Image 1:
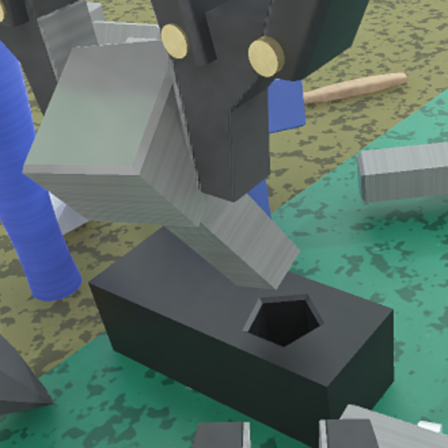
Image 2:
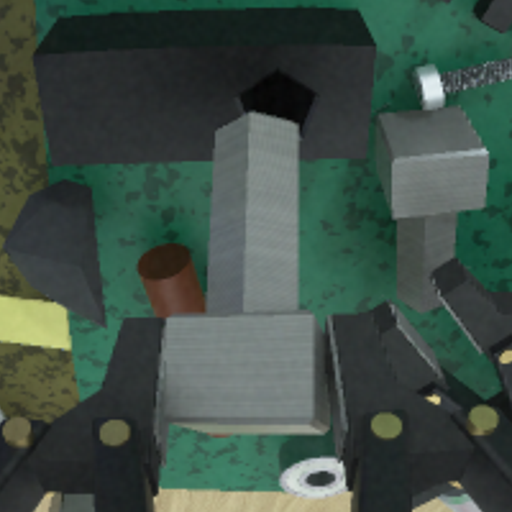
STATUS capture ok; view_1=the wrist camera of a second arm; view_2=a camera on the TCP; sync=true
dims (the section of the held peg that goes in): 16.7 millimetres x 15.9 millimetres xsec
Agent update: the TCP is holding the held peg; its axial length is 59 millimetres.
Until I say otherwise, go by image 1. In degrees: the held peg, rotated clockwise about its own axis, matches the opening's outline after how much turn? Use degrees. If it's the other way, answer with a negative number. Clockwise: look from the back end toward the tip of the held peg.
11.6
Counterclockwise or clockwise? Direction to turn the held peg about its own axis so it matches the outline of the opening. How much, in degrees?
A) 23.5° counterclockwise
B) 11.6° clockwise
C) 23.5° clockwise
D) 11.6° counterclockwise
B
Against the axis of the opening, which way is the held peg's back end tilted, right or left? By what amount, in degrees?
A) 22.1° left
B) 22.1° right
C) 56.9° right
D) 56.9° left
A
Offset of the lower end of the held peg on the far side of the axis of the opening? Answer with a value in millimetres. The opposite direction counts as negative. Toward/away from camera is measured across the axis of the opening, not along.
4.7
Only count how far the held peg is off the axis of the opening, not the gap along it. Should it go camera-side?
Yes.
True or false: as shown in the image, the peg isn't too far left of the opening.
False
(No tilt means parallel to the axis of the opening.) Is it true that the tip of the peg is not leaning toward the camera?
Yes
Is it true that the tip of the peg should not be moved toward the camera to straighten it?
No
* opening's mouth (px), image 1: (283, 318)
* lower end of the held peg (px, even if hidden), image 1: (267, 261)
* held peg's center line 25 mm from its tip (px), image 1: (210, 207)
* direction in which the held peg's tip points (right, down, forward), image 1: [0.40, 0.35, 0.85]
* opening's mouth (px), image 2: (277, 108)
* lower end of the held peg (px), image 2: (259, 129)
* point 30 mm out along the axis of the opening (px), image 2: (285, 184)
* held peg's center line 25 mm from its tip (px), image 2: (256, 246)
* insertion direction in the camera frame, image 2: [-0.05, -0.61, 0.79]
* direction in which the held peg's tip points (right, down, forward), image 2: [0.01, -0.93, 0.37]
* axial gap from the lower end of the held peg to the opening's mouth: 13.6 mm
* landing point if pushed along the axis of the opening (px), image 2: (257, 99)
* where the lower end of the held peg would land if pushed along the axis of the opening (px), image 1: (274, 306)
